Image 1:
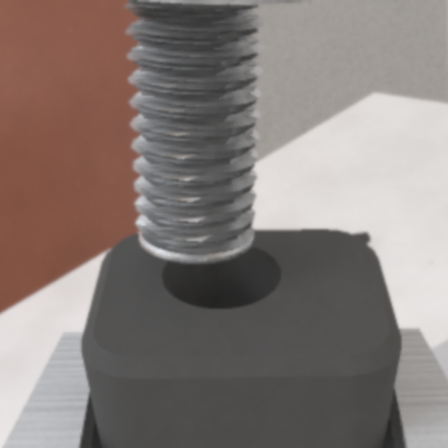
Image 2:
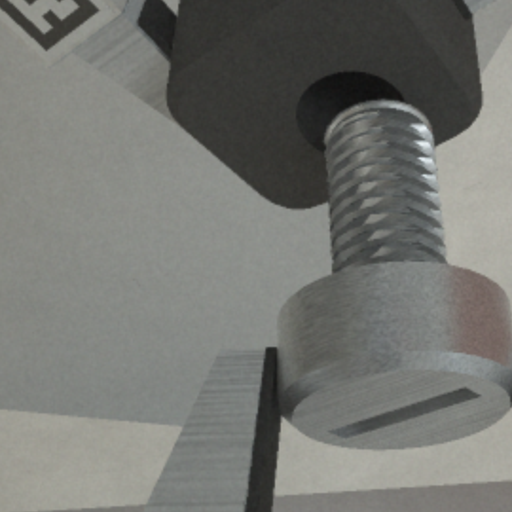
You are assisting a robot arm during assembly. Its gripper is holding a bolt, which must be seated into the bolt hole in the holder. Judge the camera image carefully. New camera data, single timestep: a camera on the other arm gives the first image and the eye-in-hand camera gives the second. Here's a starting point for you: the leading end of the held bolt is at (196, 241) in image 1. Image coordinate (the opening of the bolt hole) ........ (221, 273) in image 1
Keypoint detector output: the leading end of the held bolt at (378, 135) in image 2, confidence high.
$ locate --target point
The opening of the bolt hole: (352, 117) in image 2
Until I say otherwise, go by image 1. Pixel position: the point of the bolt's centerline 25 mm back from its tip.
(195, 38)

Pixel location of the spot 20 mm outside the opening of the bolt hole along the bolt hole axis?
(216, 131)

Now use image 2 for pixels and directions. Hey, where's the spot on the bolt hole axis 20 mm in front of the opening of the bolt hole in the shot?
(354, 222)

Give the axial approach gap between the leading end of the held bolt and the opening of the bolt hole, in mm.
4.0 mm

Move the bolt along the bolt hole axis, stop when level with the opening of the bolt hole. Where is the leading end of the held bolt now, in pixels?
(378, 115)

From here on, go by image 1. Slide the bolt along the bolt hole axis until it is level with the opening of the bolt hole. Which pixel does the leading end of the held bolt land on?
(197, 266)

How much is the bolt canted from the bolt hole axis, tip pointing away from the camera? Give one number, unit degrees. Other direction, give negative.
-8

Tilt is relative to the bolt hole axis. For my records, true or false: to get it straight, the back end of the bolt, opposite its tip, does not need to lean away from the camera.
True

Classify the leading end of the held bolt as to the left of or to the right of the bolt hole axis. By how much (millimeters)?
Left, 3.2 mm

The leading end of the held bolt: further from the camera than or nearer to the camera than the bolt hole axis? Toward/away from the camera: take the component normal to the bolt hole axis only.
Further

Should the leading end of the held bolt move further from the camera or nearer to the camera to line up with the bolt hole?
Nearer
